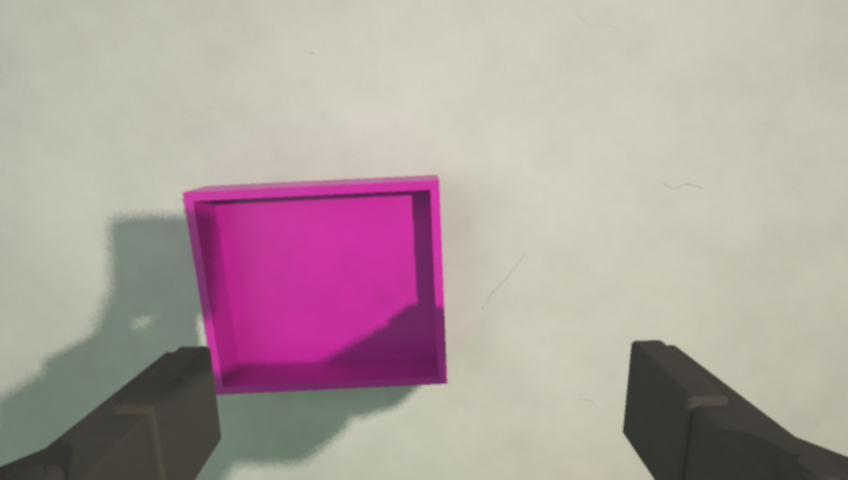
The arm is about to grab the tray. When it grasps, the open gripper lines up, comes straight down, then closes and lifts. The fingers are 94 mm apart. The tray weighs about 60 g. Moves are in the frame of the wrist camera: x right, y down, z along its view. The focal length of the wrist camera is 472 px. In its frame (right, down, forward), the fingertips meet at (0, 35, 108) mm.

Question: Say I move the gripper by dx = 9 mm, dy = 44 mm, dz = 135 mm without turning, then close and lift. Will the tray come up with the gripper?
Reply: No.

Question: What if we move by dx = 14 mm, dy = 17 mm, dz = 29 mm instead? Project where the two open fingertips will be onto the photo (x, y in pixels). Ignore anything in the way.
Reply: (307, 419) and (631, 414)

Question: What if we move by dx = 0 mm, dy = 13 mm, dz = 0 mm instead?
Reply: (216, 448) and (625, 442)

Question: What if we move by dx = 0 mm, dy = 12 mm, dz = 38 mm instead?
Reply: (271, 393) and (573, 389)

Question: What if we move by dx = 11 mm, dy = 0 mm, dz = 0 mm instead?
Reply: (264, 393) and (673, 388)
